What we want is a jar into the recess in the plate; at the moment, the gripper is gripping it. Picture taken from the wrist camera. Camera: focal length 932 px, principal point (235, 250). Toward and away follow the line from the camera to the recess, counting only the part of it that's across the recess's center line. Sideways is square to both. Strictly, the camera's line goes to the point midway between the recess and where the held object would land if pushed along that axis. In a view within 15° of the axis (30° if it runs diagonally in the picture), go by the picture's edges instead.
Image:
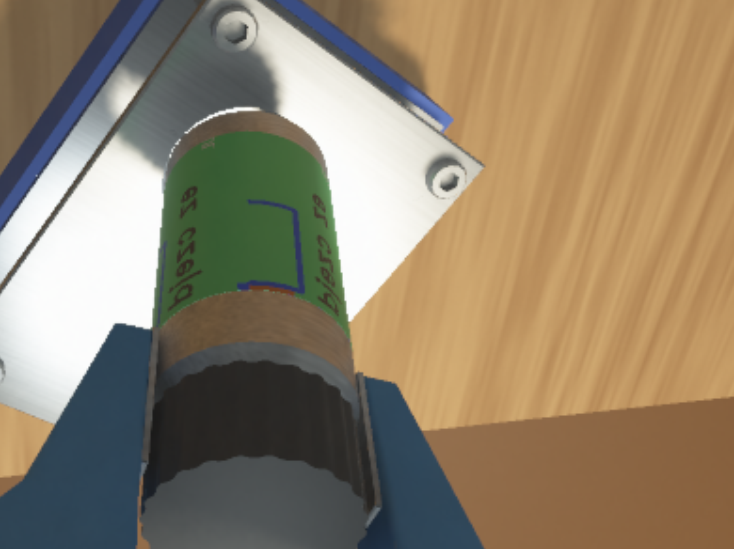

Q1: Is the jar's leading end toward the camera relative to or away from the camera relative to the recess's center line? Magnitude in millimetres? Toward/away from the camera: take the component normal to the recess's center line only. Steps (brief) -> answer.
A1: Leading end at (246, 172), recess at (239, 181)
Gap along the axis ≈ 7.5 mm
Pushed straight in, it lands at (234, 151)
Its miss has a component of 28.3 px toward the camera
Scale that way ≈ 5.54 px/mm
Offset = 28.3 / 5.54 = 5.1 mm
Final answer: toward, 5.1 mm
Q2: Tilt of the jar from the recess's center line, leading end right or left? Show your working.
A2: Leading end at (246, 172)
50 mm back along its center line: (252, 438)
If it were straight, that would be at (362, 378)
The difference has a component of 127.1 px left
At about 9.34 px/mm, that's 127.1 / 9.34 = 13.6 mm
Its back end leans asin(13.6 / 50) = 16° that way, so its leading end points right
Final answer: right
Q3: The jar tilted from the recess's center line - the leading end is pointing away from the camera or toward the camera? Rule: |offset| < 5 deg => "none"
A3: none
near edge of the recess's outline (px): (205, 118)
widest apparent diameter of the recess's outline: 157 px
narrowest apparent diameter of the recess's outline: 135 px
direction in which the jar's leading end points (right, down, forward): [0.00, -0.64, 0.77]
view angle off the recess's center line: 30 deg
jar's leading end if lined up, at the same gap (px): (251, 202)
